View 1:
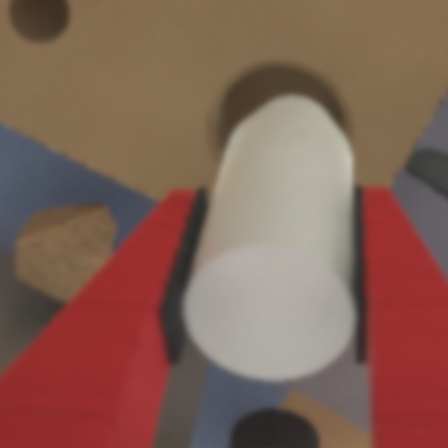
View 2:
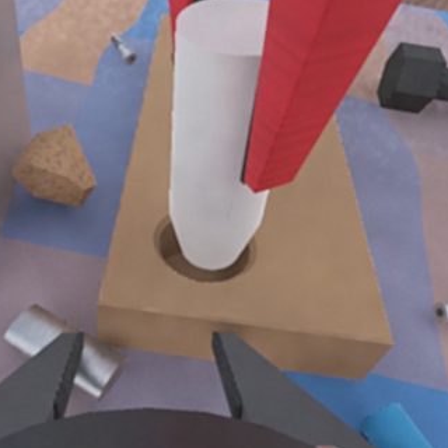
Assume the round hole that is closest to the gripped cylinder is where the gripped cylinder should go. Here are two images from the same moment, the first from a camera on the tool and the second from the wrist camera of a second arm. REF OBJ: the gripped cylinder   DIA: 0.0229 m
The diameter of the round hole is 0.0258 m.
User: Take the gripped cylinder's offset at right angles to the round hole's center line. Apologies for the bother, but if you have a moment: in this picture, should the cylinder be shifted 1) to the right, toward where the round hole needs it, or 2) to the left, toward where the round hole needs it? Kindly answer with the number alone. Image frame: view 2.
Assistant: 2
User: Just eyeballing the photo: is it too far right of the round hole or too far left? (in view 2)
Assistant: It's too far right.
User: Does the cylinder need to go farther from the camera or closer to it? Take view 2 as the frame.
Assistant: Farther from the camera, by 2.1 mm.
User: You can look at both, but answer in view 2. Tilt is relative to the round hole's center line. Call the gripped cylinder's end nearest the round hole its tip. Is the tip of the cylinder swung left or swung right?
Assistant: It's swung right.
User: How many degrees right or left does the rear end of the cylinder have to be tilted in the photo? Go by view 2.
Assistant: 5° right.
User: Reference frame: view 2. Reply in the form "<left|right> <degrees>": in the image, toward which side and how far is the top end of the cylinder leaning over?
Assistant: left 5
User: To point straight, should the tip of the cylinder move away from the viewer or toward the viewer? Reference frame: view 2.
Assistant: toward
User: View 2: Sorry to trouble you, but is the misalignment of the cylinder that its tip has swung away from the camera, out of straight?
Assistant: Yes
